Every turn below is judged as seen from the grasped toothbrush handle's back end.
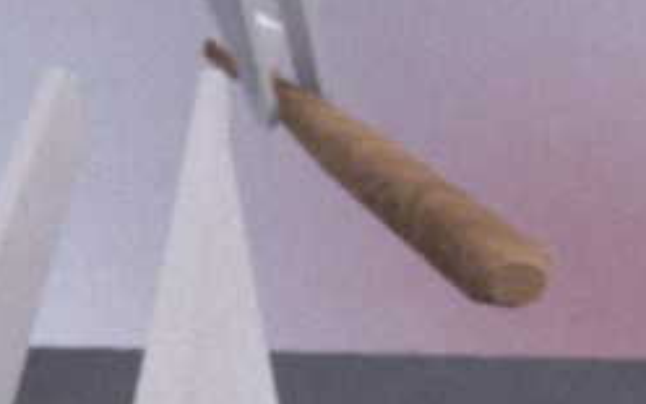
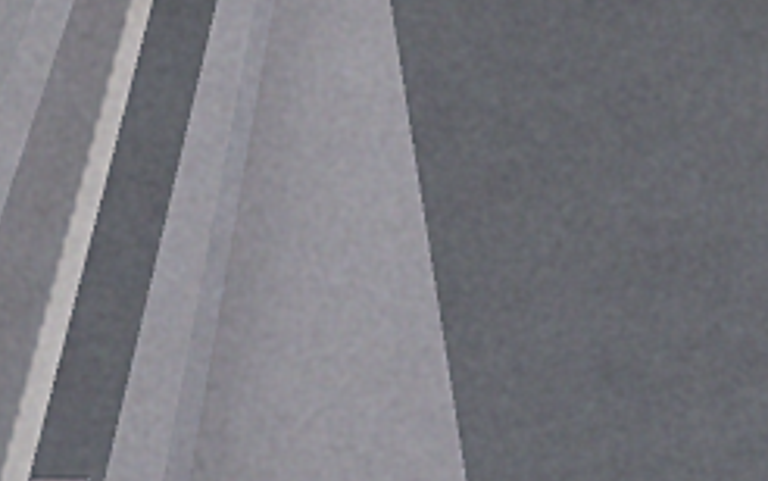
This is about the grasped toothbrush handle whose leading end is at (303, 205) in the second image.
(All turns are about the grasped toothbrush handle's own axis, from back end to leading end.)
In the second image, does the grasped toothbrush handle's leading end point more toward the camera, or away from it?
Away
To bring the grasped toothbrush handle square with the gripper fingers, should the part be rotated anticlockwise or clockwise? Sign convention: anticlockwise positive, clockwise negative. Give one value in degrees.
-29
